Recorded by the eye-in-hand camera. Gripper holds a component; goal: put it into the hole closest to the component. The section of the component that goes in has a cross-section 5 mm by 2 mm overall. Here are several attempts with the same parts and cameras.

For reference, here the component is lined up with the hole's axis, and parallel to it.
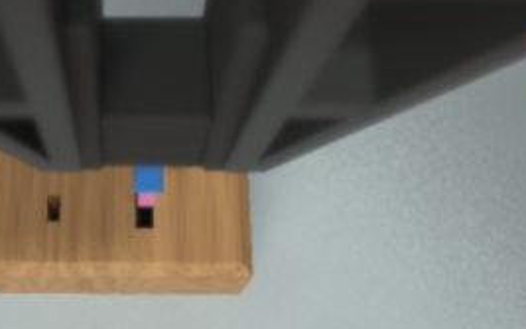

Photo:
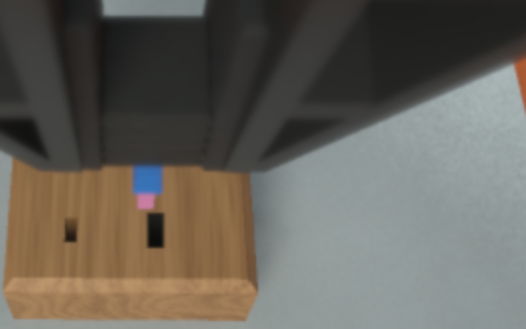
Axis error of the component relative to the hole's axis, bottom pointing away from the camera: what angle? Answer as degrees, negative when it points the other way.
+7
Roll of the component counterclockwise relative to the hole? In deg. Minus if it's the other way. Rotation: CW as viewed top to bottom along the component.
0
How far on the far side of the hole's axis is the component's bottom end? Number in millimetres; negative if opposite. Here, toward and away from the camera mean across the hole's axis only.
-2
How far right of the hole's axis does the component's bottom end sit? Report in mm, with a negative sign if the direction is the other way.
-2
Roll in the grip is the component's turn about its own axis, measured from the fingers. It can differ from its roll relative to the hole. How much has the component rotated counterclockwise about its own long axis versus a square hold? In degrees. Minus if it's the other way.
0
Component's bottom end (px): [145, 190]
